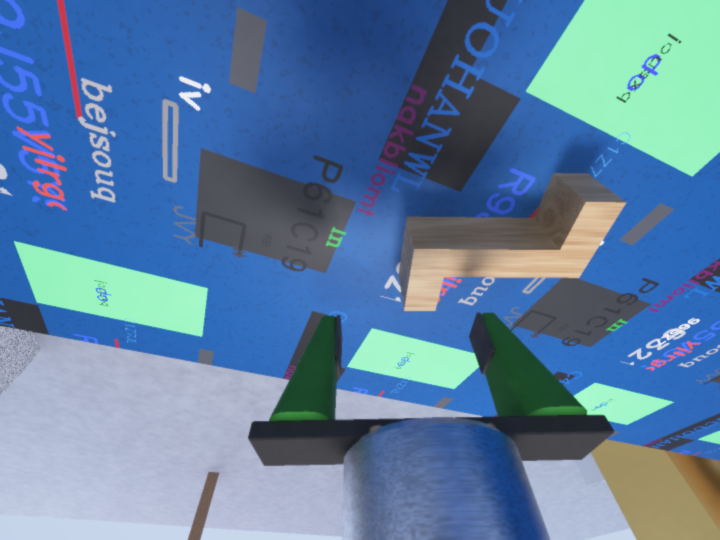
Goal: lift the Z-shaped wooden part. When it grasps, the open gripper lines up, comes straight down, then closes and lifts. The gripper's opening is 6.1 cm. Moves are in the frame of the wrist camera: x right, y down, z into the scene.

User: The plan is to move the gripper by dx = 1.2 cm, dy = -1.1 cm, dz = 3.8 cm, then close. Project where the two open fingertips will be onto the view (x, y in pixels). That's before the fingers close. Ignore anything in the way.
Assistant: (366, 296) and (470, 294)

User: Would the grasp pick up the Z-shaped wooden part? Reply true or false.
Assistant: true

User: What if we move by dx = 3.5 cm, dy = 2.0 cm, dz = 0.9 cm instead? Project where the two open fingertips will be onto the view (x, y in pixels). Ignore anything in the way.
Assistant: (413, 364) and (536, 361)

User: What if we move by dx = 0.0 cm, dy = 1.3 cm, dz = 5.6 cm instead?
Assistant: (346, 330) and (441, 329)

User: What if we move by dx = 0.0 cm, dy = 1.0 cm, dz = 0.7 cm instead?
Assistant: (342, 344) and (467, 341)

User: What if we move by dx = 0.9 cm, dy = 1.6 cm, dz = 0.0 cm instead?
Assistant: (360, 361) and (491, 359)

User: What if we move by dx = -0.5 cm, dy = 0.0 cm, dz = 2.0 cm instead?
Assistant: (334, 320) and (450, 318)

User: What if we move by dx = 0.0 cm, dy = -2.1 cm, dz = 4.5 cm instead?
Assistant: (345, 278) and (446, 276)

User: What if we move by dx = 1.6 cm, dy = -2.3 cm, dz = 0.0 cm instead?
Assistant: (375, 277) and (506, 274)

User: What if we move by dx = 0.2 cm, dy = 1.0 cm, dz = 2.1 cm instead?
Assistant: (348, 339) and (462, 336)
